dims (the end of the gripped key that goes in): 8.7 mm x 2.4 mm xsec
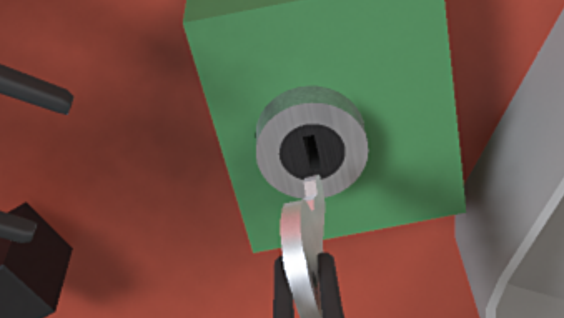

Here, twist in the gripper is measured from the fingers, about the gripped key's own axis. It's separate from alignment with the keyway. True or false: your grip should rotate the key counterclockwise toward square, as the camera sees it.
False
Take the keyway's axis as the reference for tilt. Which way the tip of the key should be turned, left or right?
It should be turned to the left.
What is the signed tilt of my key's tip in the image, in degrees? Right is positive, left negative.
4.8°
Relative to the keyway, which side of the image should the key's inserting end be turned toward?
Left
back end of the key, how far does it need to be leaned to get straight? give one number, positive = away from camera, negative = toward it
+9.3°
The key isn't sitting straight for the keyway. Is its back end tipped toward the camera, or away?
Toward
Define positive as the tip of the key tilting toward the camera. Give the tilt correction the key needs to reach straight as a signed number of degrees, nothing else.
9.3
